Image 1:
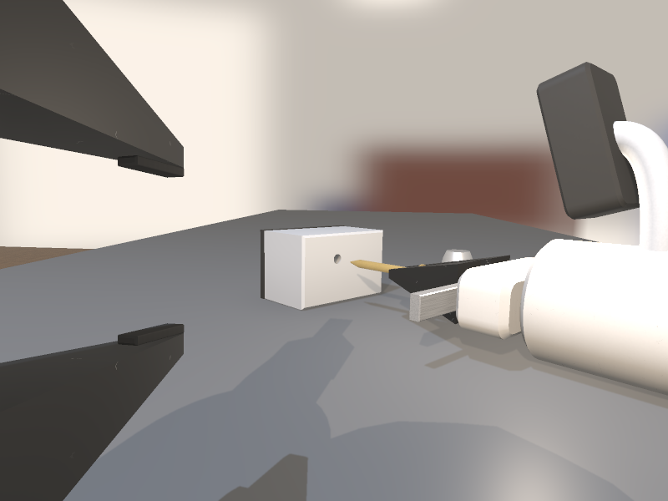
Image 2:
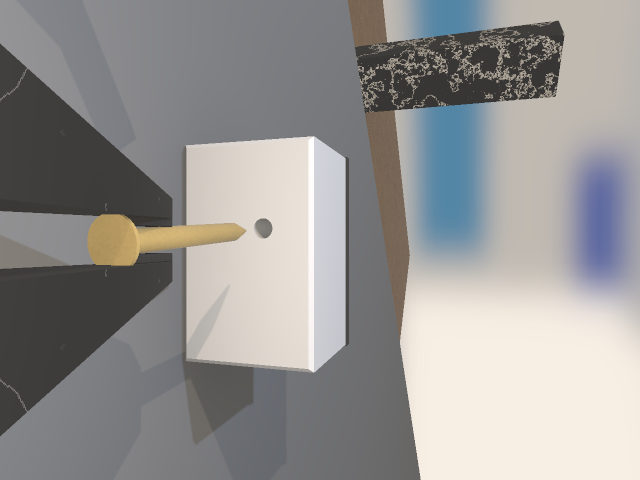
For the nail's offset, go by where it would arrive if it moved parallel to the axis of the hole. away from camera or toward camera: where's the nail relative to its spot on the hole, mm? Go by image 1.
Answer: away from camera, 1.2 mm
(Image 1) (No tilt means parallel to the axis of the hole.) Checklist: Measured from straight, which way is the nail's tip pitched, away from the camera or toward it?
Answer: The tip is pitched 3.6° toward the camera.
